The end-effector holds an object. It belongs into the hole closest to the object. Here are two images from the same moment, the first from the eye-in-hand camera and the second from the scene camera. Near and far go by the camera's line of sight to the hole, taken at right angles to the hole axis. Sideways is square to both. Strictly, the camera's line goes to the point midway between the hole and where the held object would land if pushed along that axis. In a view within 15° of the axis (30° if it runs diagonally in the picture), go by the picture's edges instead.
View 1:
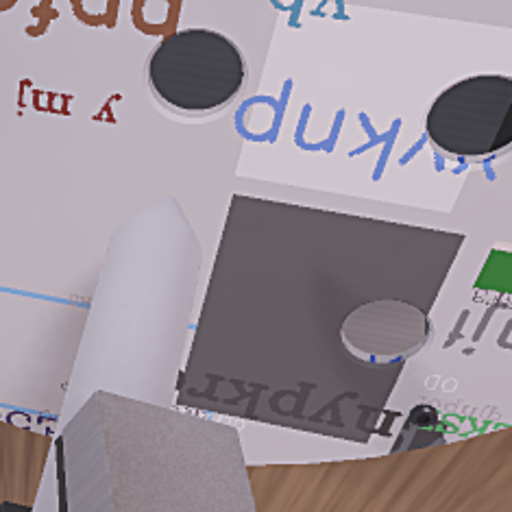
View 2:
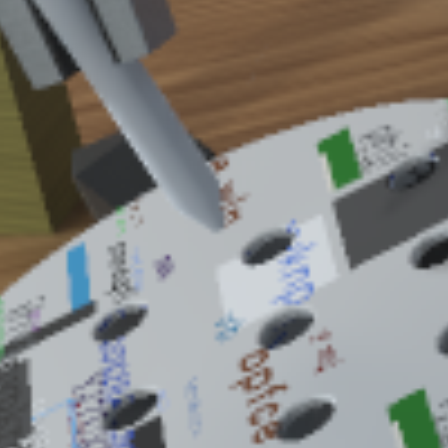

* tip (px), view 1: (166, 204)
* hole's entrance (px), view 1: (194, 77)
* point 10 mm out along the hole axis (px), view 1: (184, 119)
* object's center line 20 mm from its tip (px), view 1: (139, 313)
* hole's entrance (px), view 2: (285, 326)
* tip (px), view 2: (218, 228)
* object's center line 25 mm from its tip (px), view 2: (159, 138)
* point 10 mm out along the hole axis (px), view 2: (263, 293)
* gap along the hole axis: 29 mm
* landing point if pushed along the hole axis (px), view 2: (284, 326)
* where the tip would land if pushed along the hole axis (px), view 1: (198, 76)
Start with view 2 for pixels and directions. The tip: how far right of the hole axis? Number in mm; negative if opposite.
0
